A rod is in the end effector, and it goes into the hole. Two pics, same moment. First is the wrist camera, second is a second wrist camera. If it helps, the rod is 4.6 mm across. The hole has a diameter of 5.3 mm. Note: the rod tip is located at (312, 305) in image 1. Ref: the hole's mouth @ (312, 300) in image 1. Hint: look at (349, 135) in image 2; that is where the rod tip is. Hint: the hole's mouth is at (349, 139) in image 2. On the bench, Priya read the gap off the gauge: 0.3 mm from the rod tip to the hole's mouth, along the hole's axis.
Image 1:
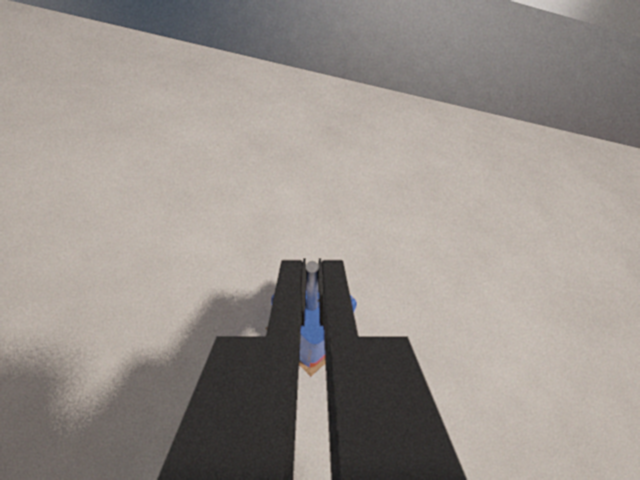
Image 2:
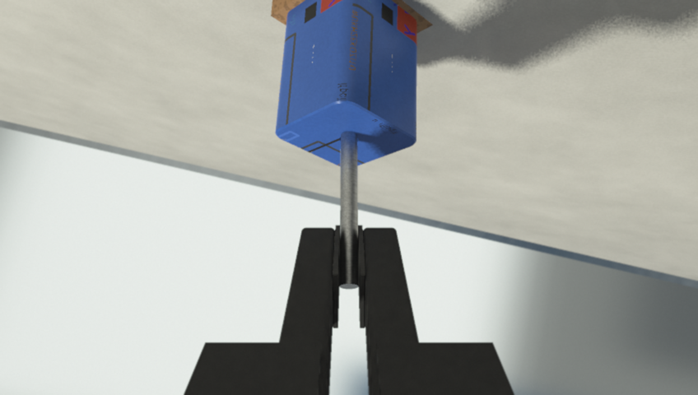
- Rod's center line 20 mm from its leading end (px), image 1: (312, 289)
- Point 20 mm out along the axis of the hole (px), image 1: (314, 281)
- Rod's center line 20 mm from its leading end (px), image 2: (349, 203)
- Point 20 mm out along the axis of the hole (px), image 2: (345, 207)
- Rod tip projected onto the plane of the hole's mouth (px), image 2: (349, 134)
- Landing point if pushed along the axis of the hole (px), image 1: (312, 306)
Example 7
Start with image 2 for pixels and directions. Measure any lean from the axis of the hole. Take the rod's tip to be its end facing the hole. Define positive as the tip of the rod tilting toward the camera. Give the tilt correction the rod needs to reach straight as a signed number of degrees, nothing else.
3
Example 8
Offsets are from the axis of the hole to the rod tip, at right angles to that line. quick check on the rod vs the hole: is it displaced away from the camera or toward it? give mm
toward the camera, 2.6 mm
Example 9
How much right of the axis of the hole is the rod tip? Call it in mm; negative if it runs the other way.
-0.1
